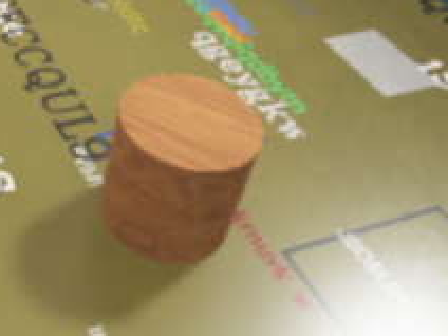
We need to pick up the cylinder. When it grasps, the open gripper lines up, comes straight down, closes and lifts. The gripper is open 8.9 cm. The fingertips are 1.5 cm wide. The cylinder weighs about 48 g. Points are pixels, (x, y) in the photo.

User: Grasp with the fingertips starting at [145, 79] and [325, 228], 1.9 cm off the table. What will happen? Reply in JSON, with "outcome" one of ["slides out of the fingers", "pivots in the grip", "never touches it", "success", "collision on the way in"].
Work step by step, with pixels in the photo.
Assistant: Way in: clear.
The fingers overlap it by 2.6 cm from their tips.
They meet a corner or a slope.
That's too steep for friction to hold.
Answer: {"outcome": "slides out of the fingers"}
